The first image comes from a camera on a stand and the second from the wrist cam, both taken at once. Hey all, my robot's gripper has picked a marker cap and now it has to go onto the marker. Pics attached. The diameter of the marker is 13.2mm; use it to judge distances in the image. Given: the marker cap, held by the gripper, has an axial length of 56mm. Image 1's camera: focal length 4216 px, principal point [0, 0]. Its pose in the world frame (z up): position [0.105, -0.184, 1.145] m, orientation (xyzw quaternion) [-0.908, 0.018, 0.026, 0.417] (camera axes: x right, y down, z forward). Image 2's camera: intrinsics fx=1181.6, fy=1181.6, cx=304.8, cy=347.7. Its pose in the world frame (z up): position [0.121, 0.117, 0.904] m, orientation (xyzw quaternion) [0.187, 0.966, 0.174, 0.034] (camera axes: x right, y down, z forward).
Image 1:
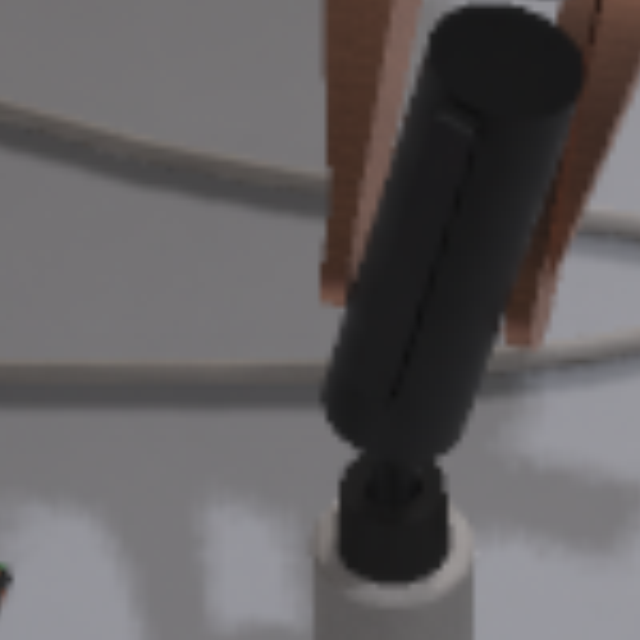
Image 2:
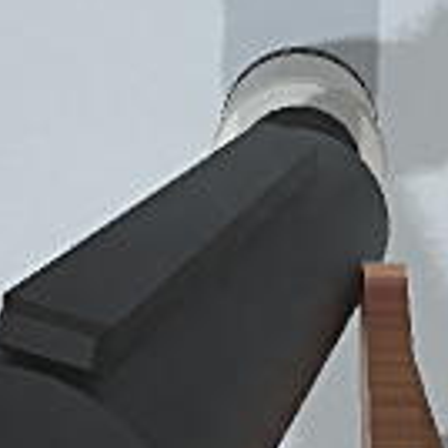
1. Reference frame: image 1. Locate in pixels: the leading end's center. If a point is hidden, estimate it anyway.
[393, 407]
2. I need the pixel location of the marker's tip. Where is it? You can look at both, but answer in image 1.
[392, 447]
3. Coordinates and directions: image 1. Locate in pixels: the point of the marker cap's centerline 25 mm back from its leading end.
[441, 259]
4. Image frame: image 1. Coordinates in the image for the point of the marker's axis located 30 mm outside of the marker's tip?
[392, 254]
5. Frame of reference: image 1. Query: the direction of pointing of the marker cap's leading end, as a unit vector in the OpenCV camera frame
[-0.14, 0.70, 0.70]
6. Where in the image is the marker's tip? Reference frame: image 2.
[297, 204]
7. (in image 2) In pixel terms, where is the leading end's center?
[296, 222]
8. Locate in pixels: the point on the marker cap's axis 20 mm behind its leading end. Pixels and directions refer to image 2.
[233, 291]
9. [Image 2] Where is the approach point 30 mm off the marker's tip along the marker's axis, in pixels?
[294, 308]
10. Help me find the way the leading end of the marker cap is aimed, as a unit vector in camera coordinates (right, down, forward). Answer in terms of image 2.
[0.22, -0.34, 0.91]
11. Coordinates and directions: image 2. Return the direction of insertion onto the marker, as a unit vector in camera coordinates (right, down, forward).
[0.00, -0.35, 0.94]
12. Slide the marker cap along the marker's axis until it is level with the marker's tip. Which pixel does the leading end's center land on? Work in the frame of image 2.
[296, 205]
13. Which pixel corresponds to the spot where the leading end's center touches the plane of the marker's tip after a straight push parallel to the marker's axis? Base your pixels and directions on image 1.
[393, 446]
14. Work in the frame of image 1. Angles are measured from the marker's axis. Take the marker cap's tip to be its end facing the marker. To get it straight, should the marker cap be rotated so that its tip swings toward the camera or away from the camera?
Toward the camera
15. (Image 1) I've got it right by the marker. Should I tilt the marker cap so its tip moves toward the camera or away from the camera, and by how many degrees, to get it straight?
Tip toward the camera, 4°
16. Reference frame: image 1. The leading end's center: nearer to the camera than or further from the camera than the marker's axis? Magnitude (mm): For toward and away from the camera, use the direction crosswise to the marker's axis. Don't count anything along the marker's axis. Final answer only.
0 mm
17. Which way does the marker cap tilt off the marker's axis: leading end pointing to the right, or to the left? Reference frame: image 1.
Left
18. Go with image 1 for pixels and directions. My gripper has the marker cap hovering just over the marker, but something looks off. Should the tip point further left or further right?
Further right.
